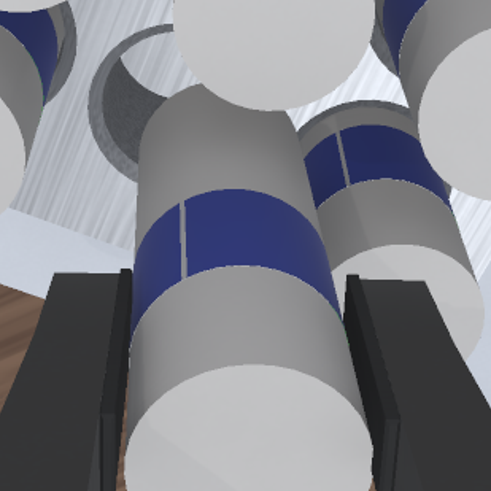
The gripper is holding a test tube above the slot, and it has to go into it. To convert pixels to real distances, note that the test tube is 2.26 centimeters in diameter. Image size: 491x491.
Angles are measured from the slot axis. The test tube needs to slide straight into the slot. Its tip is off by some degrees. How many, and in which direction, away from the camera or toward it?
2 degrees, away from the camera.

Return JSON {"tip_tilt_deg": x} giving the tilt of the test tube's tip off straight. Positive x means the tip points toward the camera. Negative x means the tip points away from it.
{"tip_tilt_deg": -2}

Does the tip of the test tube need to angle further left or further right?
Further right

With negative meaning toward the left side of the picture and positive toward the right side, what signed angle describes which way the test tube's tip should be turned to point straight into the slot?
+2°

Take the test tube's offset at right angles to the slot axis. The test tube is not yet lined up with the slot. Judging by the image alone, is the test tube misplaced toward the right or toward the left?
Toward the right

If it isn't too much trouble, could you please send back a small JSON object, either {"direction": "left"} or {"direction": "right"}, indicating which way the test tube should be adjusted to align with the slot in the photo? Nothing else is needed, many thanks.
{"direction": "left"}
